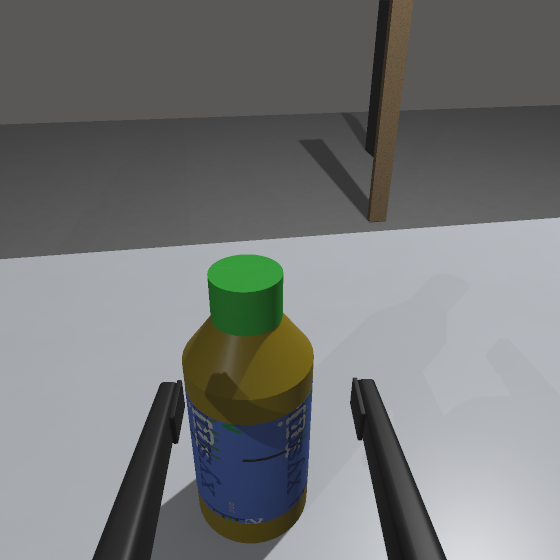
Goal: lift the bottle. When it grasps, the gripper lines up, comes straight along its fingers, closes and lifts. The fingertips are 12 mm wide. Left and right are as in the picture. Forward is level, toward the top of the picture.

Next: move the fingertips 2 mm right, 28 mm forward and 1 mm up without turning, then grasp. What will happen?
A finger hits the bottle on the way in.

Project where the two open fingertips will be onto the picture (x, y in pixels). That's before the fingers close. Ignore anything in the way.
[201, 338] and [347, 336]

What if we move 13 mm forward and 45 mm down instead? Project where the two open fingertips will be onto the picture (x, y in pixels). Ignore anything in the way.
[199, 452] and [338, 449]

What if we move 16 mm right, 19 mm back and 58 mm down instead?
[234, 549] and [388, 546]

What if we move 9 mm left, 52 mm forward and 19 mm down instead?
[187, 341] and [312, 340]

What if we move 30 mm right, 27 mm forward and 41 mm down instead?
[273, 419] and [404, 416]
